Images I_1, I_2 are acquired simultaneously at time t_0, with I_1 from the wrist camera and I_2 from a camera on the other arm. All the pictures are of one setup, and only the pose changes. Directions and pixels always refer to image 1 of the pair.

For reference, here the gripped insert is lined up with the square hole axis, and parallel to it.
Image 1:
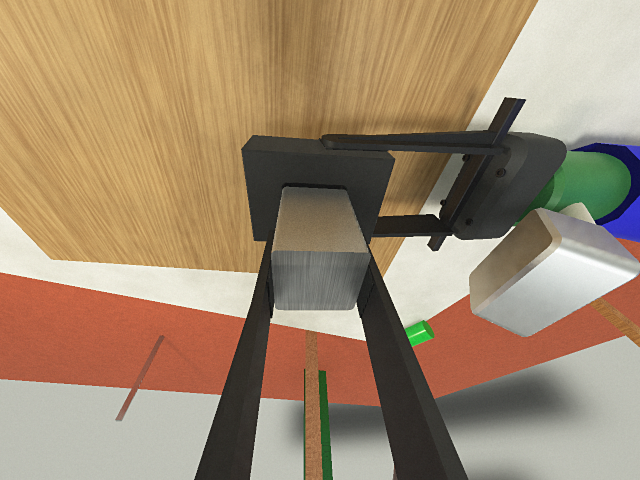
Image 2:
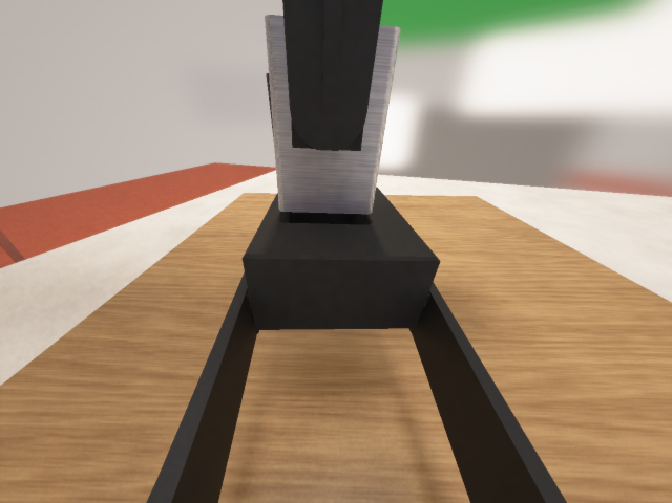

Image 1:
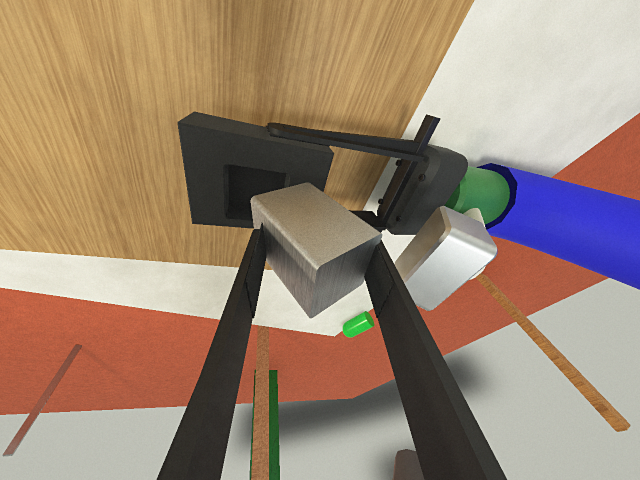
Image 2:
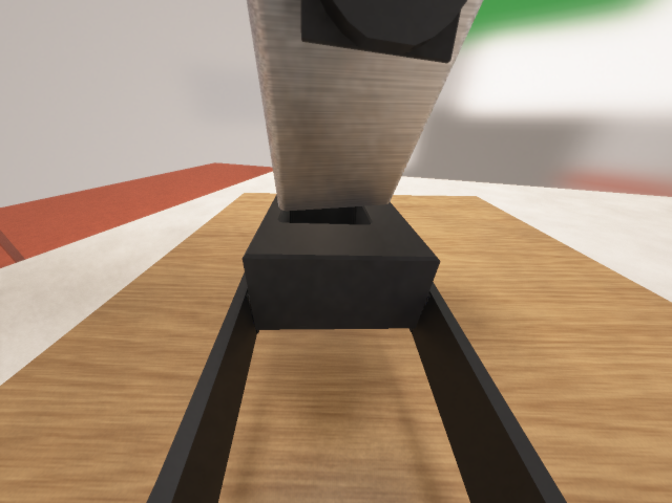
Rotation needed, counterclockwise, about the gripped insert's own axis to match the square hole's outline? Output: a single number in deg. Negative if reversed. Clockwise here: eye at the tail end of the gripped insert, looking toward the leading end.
-9
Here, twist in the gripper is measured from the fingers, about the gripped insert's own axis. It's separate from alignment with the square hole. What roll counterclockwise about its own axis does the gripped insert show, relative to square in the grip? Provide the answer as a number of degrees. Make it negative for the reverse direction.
-1
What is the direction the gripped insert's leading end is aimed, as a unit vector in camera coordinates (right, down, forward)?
[-0.61, -0.57, 0.56]
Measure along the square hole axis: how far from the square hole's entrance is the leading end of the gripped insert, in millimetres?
17 mm

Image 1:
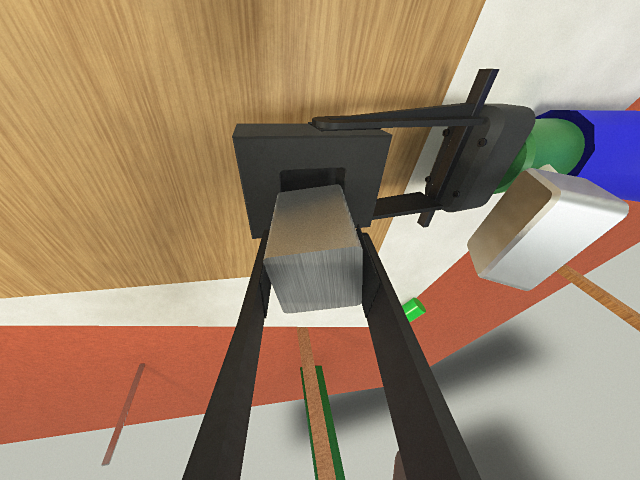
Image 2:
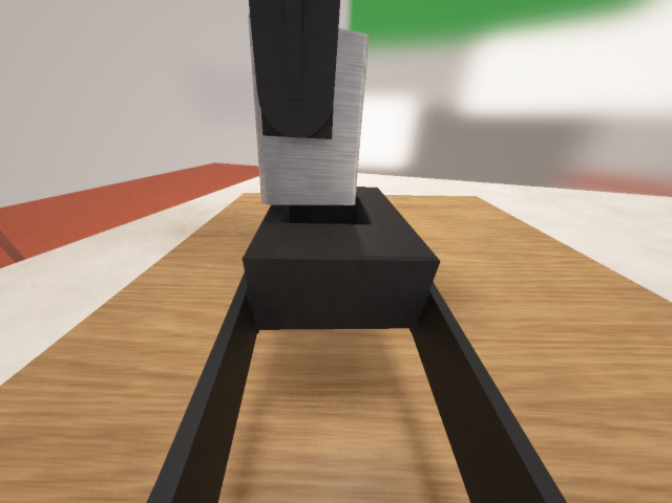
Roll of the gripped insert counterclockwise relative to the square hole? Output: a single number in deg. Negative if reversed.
9
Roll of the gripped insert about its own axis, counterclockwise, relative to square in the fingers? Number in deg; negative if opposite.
12
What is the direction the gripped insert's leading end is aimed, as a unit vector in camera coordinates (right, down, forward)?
[-0.05, -0.62, 0.78]
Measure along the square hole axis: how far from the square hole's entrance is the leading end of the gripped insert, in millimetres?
3 mm

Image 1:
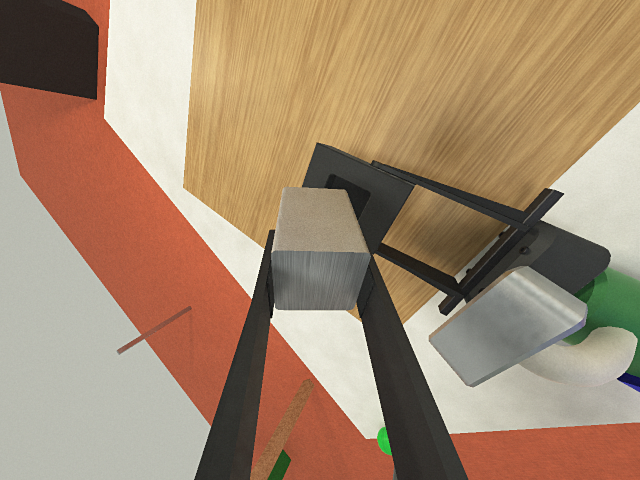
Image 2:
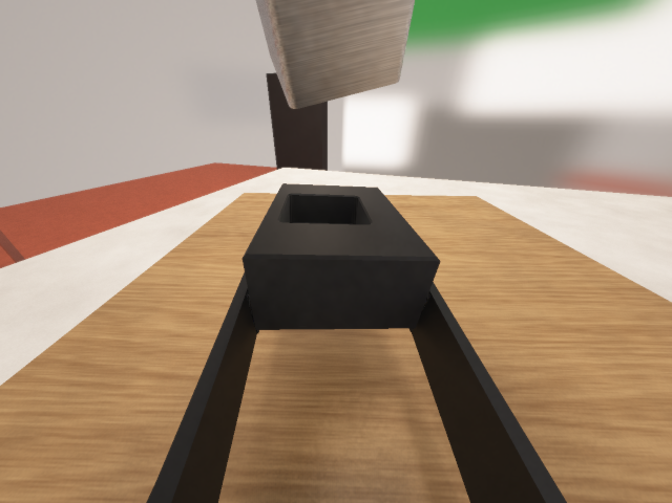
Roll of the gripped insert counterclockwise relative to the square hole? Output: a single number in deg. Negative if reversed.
14
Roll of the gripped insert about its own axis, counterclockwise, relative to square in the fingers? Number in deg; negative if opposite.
0
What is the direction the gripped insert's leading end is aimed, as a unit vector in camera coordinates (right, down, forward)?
[-0.05, -0.62, 0.78]
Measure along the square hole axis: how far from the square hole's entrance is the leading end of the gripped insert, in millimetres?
43 mm

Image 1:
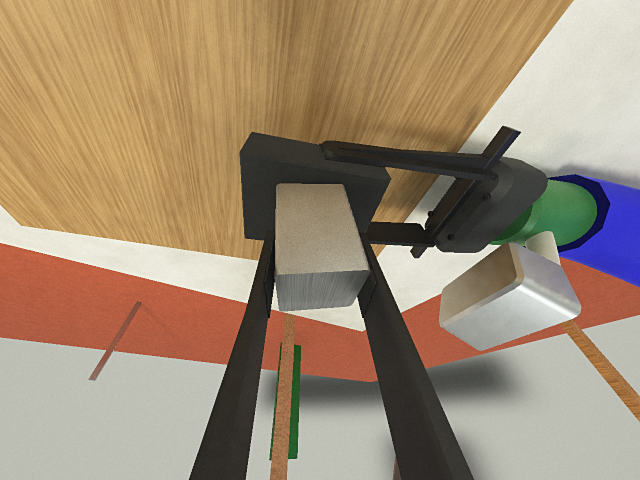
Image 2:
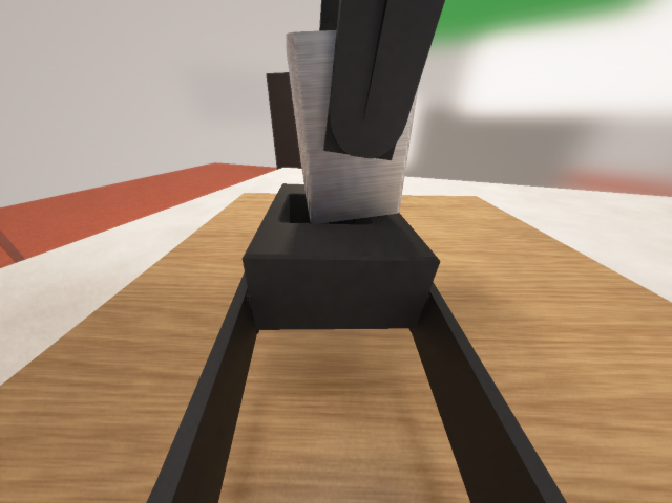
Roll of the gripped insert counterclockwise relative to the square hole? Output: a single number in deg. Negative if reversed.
6
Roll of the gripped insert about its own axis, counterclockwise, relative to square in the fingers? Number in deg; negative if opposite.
0
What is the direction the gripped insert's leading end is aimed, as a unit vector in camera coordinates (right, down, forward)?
[-0.11, -0.78, 0.62]
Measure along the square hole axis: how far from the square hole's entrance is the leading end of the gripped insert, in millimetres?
3 mm

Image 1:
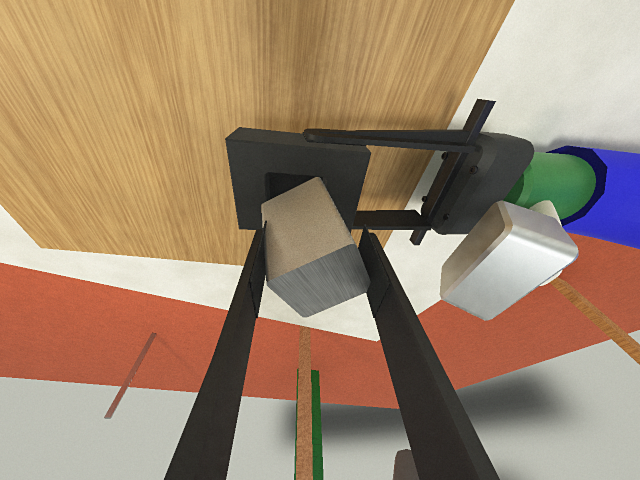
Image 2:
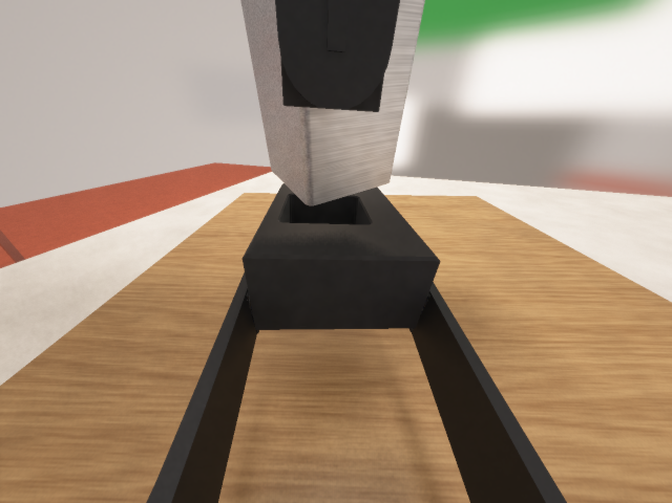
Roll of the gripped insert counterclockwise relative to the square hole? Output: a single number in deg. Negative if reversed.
29
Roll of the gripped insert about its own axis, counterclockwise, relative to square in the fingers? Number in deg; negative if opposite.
27
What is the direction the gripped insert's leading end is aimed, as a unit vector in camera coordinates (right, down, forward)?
[-0.23, -0.66, 0.72]
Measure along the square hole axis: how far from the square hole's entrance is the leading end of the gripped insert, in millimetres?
13 mm
